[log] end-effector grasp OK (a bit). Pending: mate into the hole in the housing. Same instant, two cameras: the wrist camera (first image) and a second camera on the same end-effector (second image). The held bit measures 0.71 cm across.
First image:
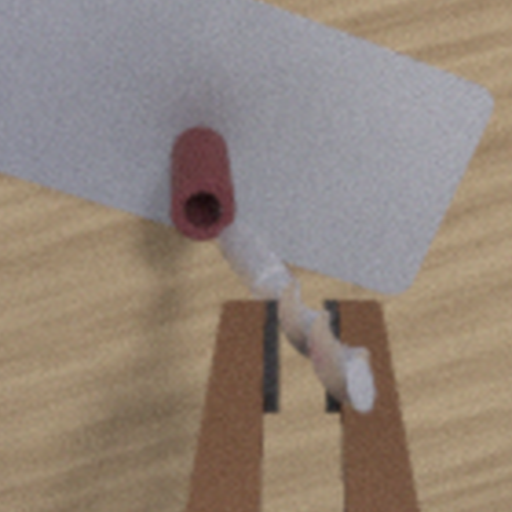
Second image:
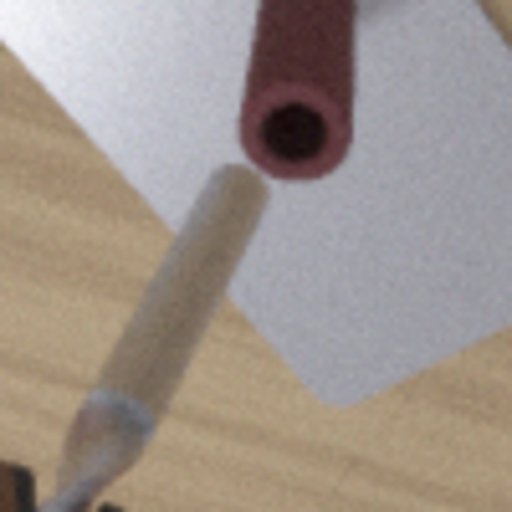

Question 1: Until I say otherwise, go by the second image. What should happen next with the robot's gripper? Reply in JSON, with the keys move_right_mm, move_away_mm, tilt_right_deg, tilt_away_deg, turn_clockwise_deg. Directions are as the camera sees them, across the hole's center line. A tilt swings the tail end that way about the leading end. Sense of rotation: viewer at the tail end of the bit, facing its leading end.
{"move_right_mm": 5.2, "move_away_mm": 2.2, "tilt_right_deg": 12, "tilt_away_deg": -7, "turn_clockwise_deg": 0}
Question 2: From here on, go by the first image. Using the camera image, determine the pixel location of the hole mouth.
(202, 211)
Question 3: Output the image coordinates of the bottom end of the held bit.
(234, 242)
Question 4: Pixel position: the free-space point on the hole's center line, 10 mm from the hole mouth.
(204, 229)
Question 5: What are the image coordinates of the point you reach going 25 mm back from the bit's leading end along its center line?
(261, 272)
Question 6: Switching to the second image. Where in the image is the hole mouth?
(295, 134)
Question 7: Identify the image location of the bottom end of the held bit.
(240, 187)
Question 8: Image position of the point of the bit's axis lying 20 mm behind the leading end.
(179, 303)
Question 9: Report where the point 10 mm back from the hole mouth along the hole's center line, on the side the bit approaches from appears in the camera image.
(290, 177)
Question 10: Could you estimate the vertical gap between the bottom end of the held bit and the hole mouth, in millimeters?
17.4
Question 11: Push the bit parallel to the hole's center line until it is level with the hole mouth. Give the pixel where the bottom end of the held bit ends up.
(252, 111)
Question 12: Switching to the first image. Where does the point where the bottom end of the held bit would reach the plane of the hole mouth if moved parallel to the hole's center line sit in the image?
(230, 208)
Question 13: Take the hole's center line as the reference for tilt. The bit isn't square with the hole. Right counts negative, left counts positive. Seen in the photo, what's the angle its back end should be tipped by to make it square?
8°
